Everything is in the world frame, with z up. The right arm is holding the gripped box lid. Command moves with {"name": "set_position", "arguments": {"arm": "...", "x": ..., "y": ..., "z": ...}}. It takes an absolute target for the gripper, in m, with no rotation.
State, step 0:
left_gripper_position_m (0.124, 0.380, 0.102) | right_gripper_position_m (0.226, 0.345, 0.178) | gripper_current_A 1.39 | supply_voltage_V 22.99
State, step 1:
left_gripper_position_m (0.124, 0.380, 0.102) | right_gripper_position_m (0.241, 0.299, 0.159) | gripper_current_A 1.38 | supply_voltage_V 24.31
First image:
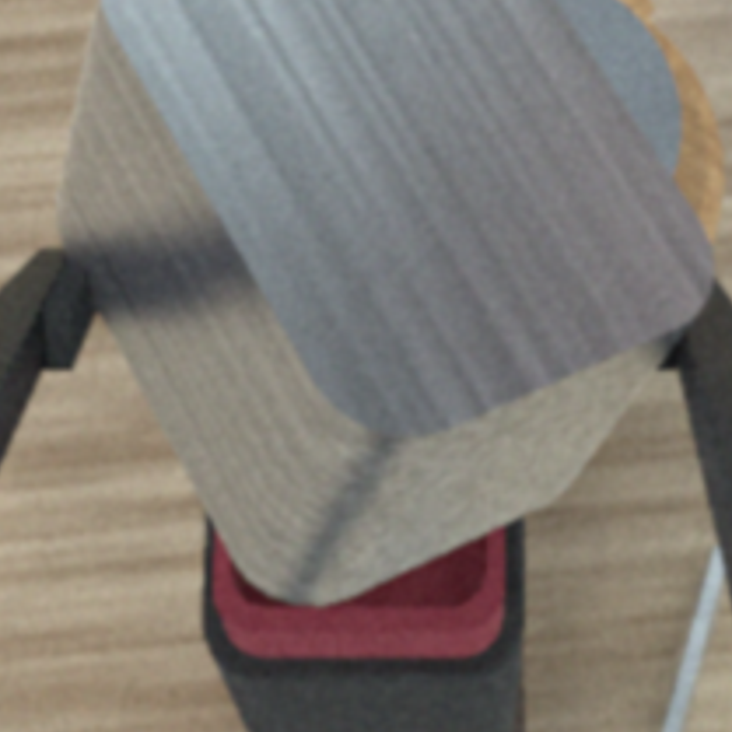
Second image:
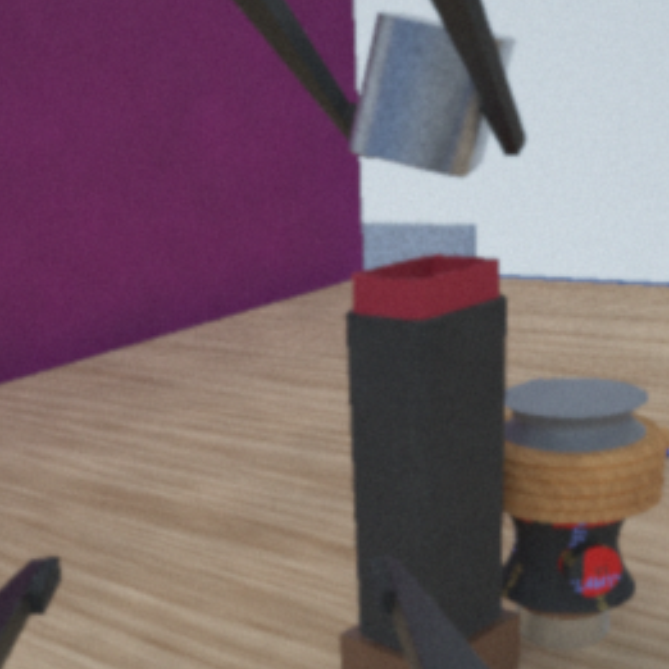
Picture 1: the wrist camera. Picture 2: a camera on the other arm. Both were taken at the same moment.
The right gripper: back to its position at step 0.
{"name": "set_position", "arguments": {"arm": "right", "x": 0.226, "y": 0.345, "z": 0.178}}
